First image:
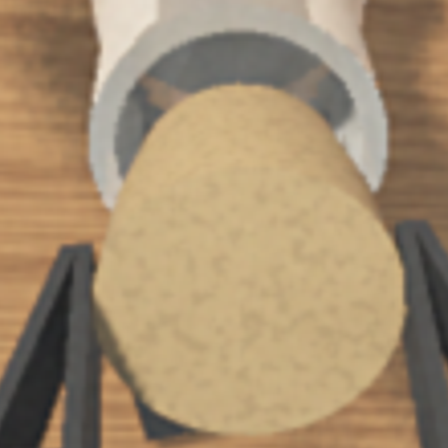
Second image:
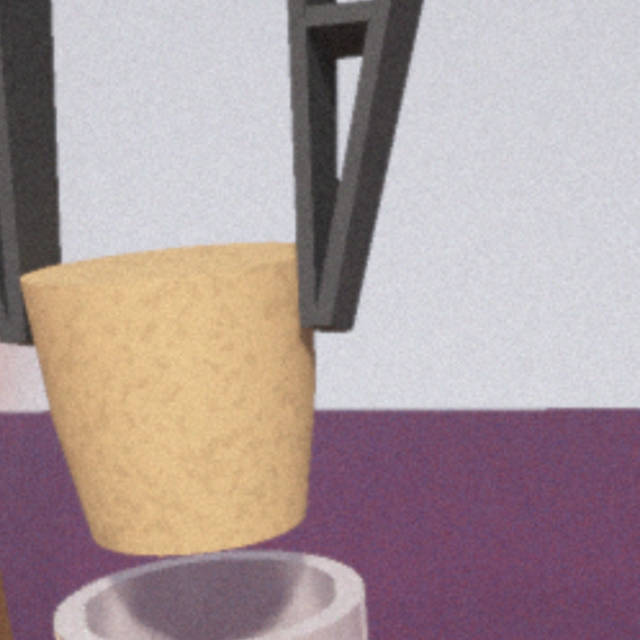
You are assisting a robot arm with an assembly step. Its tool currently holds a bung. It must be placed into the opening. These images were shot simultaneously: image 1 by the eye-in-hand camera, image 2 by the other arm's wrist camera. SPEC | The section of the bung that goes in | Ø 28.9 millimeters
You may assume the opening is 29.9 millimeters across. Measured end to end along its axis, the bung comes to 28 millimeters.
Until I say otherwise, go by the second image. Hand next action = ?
It's lined up and straight, so slide it straight in.
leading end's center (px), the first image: [242, 182]
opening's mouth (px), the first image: [239, 147]
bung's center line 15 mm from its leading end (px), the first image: [246, 244]
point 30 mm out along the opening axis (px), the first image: [248, 271]
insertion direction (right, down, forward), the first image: [-0.09, -0.48, 0.87]
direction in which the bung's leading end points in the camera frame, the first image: [-0.09, -0.48, 0.87]
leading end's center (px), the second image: [199, 521]
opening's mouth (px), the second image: [209, 599]
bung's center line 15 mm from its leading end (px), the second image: [182, 386]
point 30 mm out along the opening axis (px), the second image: [175, 332]
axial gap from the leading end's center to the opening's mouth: 9.2 mm
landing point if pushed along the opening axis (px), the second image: [209, 599]
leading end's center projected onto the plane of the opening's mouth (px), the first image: [239, 148]
